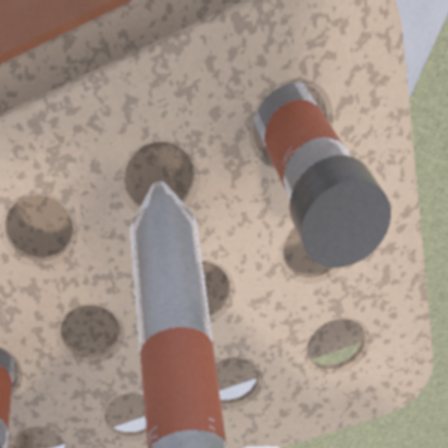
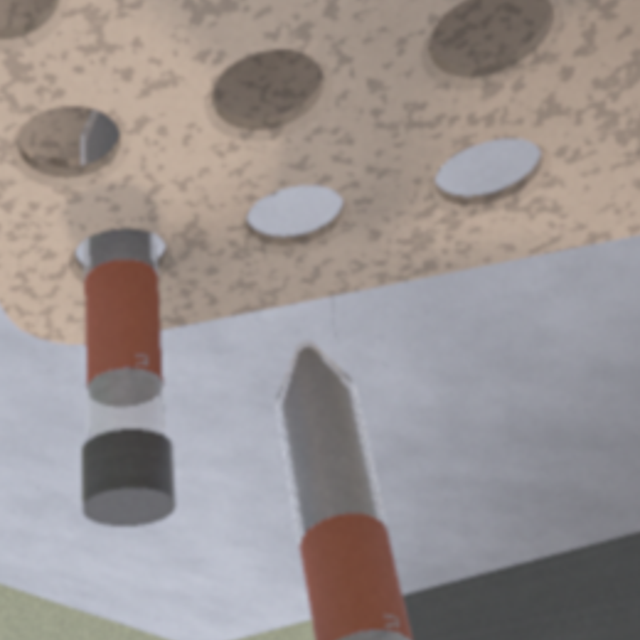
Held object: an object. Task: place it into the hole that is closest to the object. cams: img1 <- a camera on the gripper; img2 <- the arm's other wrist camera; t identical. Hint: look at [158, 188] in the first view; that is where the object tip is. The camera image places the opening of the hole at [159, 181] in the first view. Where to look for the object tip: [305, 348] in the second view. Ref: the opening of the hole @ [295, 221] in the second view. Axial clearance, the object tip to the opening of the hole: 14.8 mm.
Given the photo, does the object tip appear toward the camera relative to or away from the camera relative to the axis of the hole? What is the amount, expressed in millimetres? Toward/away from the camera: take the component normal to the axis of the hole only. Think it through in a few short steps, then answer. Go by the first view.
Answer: The first view: tip at [158, 188], hole at [159, 181]
The second view: tip at [305, 348], hole at [295, 221]
Let g be the gap along the axis, d the offset away from the first view's camera, and s the offset to the right in the first view
s ≈ -0.3 mm
In the first view it looks 0.9 mm out along the axis: 0.39 g + 0.92 d = 0.9
In the second view it looks 15.1 mm out along the axis: 0.81 g - 0.58 d - 0.04 s = 15.1
Solving: g = 14.8 mm, d = -5.3 mm
Answer: toward, 5.3 mm
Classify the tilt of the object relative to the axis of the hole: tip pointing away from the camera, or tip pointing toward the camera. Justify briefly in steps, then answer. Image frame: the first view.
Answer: Tip at [158, 188]
30 mm back along its center line: [175, 344]
If it were straight, that would be at [179, 290]
The difference has a component of 56.9 px away from the camera
At about 6.83 px/mm, that's 56.9 / 6.83 = 8.3 mm
Its rear end leans asin(8.3 / 30) = 16° that way, so its tip points toward the camera
Answer: toward
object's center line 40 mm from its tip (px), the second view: [355, 604]
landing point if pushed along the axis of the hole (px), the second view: [297, 246]
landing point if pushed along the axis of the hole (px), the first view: [151, 150]
